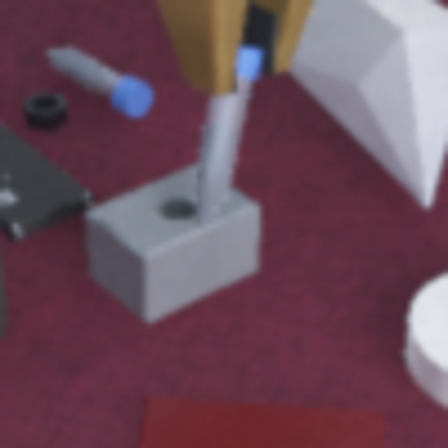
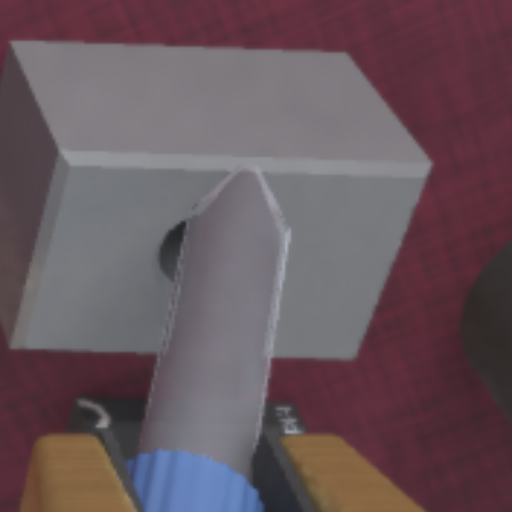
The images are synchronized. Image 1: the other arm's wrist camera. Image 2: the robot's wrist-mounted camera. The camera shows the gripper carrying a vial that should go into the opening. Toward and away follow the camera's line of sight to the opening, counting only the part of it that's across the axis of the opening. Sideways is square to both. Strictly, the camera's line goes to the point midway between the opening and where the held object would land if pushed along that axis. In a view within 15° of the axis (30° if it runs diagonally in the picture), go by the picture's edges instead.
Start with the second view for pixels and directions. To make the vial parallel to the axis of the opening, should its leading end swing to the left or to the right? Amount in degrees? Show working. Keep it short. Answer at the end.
Leading end at [248, 172]
30 mm back along its center line: [205, 405]
If it were straight, that would be at [379, 386]
The difference has a component of 161.5 px to the left
At about 12.4 px/mm, that's 161.5 / 12.4 = 13.0 mm
Its back end leans asin(13.0 / 30) = 26° that way, so its leading end points to the right
Answer: Left, 26 deg
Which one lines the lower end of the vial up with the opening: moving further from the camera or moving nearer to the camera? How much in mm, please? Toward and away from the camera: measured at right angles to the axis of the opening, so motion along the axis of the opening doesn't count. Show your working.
The second view: leading end at [248, 172], opening at [211, 256]
The first view: leading end at [202, 225], opening at [178, 207]
Let g be the gap along the axis, d the offset away from the second view's camera, and s the offset to the right in the second view
s ≈ 7.1 mm
In the second view it looks -5.9 mm out along the axis: 0.69 g + 0.72 d - 0.02 s = -5.9
In the first view it looks 6.2 mm across the axis (right is positive): -0.96 d - 0.29 s = 6.2
Solving: g = 0.6 mm, d = -8.6 mm
Answer: Further, 8.6 mm
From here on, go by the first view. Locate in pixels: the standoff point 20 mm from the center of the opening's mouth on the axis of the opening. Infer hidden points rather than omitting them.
[177, 142]
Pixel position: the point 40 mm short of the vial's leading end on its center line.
[234, 72]
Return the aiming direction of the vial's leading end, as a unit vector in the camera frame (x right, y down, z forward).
[-0.19, 0.92, 0.33]
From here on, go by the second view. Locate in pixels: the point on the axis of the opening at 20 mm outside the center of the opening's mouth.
[286, 394]
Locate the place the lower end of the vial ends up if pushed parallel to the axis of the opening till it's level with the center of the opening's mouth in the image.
[245, 168]
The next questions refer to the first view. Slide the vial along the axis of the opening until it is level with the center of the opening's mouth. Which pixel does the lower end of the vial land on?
[202, 227]
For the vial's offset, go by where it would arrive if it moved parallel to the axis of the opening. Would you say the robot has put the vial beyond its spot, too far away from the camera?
No
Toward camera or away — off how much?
9.2 mm toward the camera.
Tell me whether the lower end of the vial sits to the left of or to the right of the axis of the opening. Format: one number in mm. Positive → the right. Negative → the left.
6.3
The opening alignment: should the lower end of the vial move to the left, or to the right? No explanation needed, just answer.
Left
